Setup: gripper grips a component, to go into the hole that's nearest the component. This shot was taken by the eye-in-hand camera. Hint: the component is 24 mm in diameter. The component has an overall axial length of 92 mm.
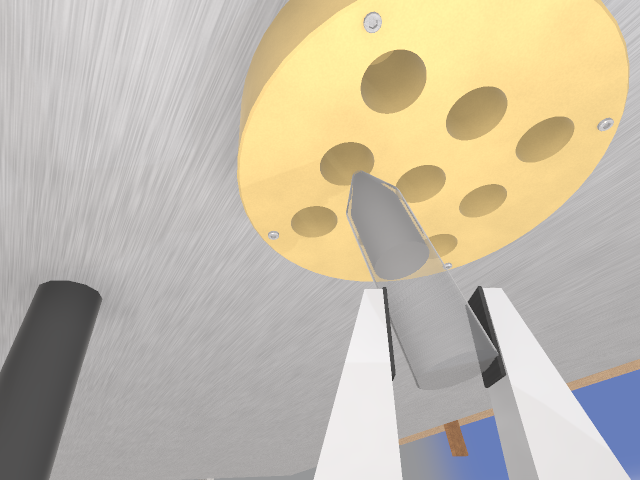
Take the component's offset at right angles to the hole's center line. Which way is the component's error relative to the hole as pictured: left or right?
Right

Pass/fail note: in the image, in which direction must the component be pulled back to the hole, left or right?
Left

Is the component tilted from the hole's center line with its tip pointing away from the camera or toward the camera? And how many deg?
2° away

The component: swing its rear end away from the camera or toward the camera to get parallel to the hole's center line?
away

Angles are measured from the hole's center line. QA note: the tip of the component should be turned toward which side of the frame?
Right

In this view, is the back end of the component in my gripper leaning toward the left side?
No

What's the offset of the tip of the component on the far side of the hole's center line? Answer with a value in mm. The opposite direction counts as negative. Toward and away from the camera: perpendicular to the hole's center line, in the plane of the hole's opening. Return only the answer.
3

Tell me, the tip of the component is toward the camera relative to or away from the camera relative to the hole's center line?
away

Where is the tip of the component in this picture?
(358, 175)

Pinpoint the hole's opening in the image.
(347, 165)

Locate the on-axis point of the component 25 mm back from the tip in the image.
(377, 212)

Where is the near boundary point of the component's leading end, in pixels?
(357, 170)

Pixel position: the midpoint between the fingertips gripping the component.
(427, 296)

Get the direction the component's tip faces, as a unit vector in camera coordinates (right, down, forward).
[-0.23, -0.71, 0.67]

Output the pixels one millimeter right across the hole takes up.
2.2

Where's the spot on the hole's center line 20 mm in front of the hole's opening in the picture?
(354, 195)

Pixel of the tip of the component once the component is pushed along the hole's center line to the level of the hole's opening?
(356, 167)
